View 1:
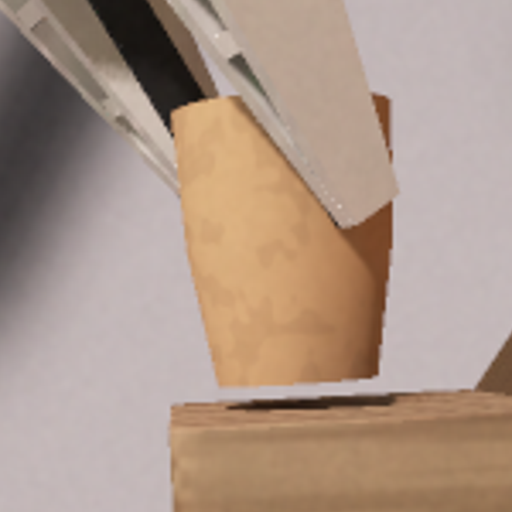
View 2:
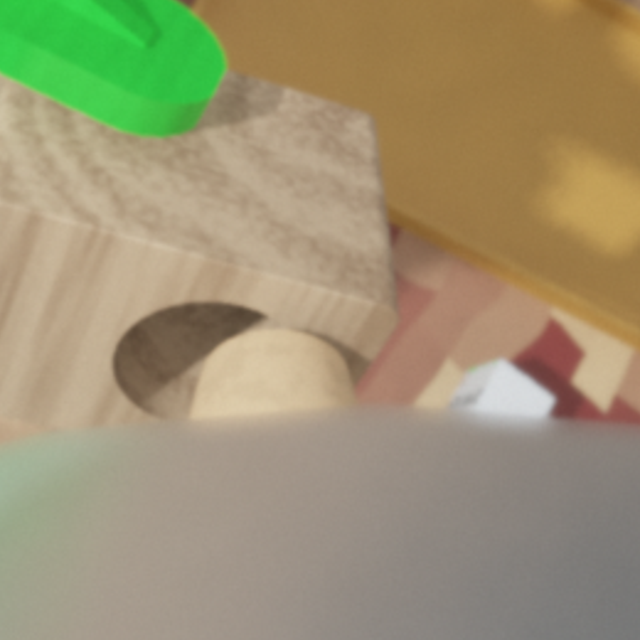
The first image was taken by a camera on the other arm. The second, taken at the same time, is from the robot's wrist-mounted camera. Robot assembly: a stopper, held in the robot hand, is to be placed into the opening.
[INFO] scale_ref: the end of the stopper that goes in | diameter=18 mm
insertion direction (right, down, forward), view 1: [0.05, 1.00, 0.03]
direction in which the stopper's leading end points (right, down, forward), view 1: [0.06, 1.00, 0.04]
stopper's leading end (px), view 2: (274, 380)
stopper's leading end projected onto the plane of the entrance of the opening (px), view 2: (274, 366)
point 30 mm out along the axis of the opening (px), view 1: (317, 43)
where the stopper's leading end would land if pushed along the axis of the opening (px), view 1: (298, 401)

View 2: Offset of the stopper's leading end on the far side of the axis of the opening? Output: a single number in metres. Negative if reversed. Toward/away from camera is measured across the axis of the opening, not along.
-0.0003

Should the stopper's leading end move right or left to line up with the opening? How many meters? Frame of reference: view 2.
left, 0.0063 m
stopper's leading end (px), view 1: (297, 381)
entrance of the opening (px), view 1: (334, 403)
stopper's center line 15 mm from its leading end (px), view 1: (287, 209)
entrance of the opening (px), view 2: (208, 368)

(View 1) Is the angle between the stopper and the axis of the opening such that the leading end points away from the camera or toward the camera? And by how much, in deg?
away, 1°

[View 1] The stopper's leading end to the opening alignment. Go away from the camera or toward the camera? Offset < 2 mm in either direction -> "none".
toward

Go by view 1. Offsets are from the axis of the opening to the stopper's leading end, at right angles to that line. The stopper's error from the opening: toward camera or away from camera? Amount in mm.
Away from camera, 5.5 mm.
